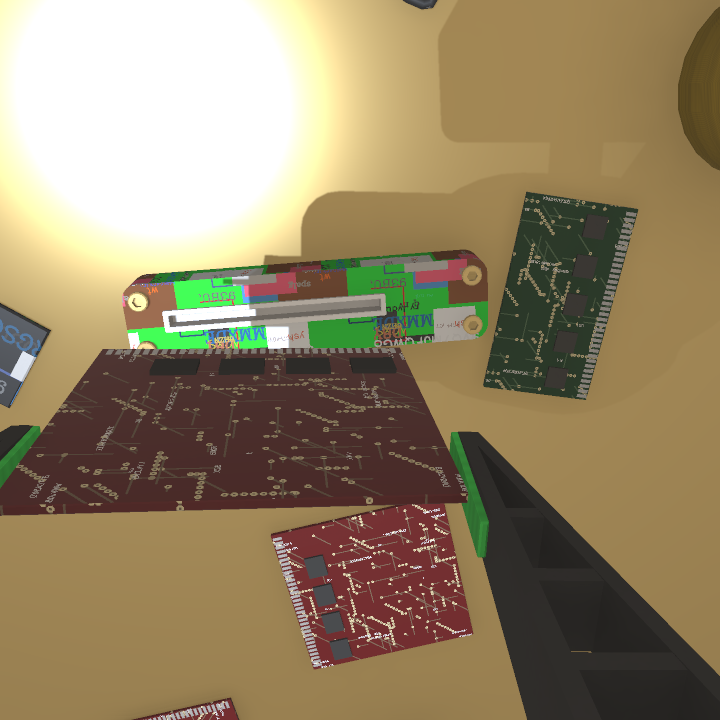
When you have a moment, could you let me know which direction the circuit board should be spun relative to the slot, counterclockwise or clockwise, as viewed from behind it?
Counterclockwise
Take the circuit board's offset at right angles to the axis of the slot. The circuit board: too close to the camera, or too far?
Too close
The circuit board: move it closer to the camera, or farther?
Farther
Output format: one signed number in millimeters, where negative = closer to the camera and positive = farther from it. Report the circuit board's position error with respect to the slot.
-12
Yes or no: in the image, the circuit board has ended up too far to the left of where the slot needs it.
Yes
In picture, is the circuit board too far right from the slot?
No
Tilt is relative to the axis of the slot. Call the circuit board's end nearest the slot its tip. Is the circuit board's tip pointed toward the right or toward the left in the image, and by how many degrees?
Toward the left, 3°
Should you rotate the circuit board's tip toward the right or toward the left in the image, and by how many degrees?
Toward the right, 3°
